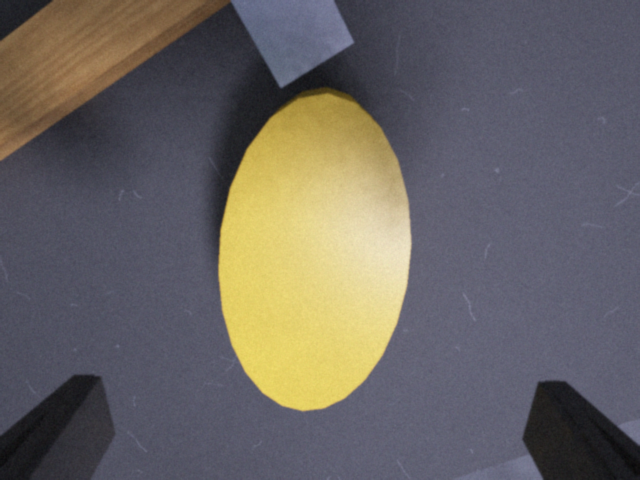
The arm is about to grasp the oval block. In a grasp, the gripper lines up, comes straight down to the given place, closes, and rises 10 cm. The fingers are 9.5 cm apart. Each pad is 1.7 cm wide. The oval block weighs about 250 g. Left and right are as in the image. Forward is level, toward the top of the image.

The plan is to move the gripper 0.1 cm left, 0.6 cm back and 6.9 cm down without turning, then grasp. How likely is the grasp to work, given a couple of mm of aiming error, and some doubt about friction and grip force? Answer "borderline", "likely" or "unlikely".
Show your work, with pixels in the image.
Open fingertips: [194, 281] and [440, 284]
Their height above the table: 3.8 cm
Way in: clear.
Between the pads: nothing. They close 0.2 cm short of it.
Answer: unlikely
